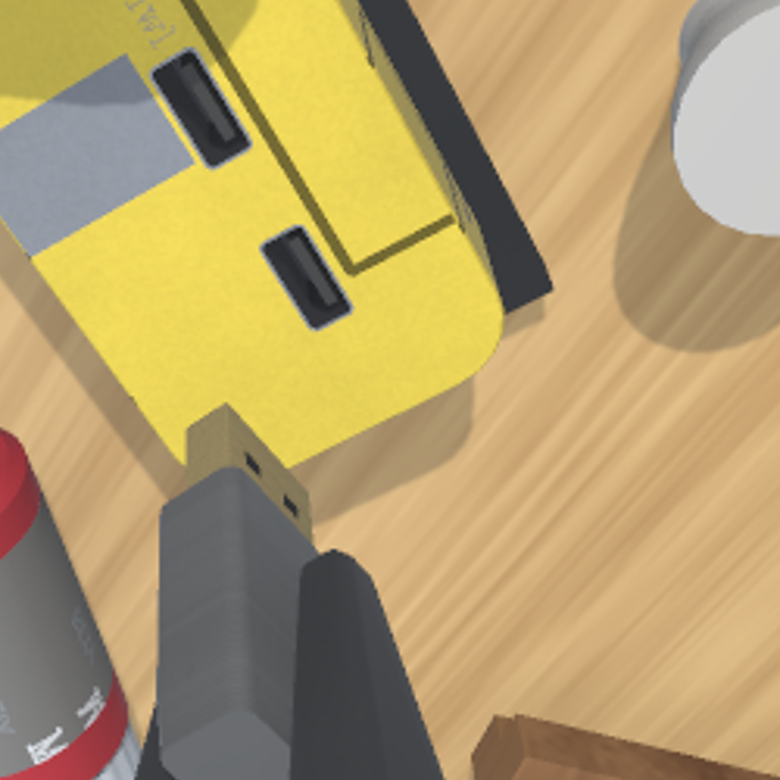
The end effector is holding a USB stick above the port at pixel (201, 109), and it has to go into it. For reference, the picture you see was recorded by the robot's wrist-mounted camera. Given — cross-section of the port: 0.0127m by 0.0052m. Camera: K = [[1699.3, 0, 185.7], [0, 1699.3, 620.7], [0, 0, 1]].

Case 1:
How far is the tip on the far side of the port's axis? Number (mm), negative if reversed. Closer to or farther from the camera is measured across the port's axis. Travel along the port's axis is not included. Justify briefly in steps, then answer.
Tip at [248, 460], port at [201, 109]
Gap along the axis ≈ 56.9 mm
Pushed straight in, it lands at [233, 174]
Its miss has a component of 66.4 px away from the camera
Scale that way ≈ 8.65 px/mm
Offset = 66.4 / 8.65 = 7.7 mm
Final answer: +7.7

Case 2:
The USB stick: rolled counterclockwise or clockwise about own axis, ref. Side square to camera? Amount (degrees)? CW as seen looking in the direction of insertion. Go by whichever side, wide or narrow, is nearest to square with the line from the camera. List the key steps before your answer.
Across its tip, its midline runs from [227, 474] to [269, 447]
Square to the camera, that would run from [221, 462] to [274, 459]
So it's rolled about 34° counterclockwise
Final answer: 34° counterclockwise

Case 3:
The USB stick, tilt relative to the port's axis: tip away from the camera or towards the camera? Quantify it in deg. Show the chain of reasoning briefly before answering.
If it were straight, the USB stick would be seen about 34° from end-on
It's seen about 34° from end-on
Its back end leans 34 - 34 = 0°
Final answer: 0°

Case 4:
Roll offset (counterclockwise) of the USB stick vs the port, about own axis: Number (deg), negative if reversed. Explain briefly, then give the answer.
Across its tip, its midline runs from [227, 474] to [269, 447]
Matched to the port, that would run from [225, 472] to [271, 449]
So it's rolled about 7° counterclockwise
Final answer: +7
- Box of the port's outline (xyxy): [149, 48, 251, 168]
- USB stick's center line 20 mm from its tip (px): [255, 607]
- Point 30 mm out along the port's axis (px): [203, 236]
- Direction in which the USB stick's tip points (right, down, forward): [0.00, -0.63, 0.77]
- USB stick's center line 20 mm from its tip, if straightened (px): [255, 607]
